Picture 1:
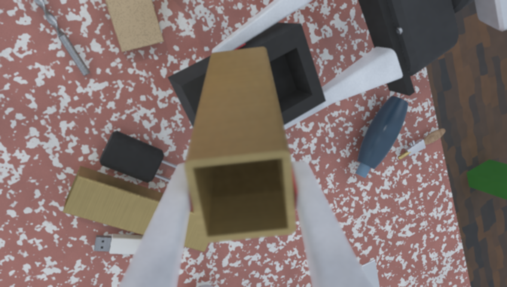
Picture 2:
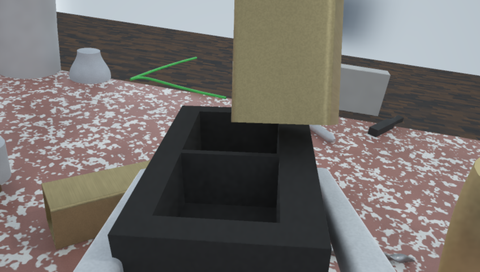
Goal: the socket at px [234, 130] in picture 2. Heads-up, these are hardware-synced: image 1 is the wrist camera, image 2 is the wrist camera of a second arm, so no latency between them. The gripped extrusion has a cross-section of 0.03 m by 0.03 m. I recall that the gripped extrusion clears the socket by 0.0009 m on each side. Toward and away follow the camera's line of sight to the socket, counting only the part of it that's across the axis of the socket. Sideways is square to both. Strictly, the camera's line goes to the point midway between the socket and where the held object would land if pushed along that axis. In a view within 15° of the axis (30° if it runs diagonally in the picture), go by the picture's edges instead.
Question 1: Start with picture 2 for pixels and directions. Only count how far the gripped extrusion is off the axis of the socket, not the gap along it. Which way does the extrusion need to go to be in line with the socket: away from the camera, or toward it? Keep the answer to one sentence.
It needs to go away from the camera.
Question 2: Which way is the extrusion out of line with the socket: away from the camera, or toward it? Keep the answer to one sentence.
It is out of line toward the camera.
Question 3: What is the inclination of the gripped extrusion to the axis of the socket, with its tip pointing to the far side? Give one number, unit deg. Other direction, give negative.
-24
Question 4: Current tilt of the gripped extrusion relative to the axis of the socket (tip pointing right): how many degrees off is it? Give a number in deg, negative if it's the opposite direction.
0
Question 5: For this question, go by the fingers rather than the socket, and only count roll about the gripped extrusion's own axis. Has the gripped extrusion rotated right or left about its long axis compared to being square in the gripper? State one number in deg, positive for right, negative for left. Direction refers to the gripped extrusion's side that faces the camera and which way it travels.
6
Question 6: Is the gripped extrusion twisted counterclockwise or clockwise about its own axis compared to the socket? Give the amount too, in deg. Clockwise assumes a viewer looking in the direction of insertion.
Clockwise, 15 degrees
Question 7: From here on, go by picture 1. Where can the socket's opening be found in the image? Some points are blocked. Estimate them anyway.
(234, 110)
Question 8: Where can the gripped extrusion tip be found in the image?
(241, 76)
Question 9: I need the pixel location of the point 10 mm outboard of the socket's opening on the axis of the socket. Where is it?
(241, 114)
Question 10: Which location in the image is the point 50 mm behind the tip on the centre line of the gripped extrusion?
(241, 113)
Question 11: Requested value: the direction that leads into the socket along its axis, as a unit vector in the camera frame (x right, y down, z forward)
[-0.40, -0.29, 0.87]
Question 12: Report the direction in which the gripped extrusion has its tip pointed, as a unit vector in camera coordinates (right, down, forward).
[-0.02, -0.47, 0.88]
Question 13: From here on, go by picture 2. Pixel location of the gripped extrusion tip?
(288, 123)
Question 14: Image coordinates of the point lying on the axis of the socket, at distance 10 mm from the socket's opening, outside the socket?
(234, 104)
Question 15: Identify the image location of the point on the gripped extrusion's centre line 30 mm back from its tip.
(291, 30)
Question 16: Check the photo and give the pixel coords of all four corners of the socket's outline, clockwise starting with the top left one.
(199, 111), (278, 114), (279, 153), (182, 149)
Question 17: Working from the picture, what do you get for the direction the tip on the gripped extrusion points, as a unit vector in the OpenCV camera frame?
[-0.03, 1.00, 0.06]
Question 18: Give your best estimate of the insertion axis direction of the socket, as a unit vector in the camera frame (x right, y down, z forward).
[0.00, 0.89, 0.46]
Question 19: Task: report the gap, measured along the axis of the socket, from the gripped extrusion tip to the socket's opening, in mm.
8 mm
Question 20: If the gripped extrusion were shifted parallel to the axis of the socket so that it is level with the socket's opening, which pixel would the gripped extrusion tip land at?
(286, 144)
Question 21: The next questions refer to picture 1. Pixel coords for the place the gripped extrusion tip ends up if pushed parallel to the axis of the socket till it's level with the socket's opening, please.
(236, 74)
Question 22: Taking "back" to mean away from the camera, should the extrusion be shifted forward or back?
back
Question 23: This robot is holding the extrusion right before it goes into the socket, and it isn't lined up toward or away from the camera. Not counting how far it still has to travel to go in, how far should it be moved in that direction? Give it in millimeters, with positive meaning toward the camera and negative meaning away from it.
-8 mm
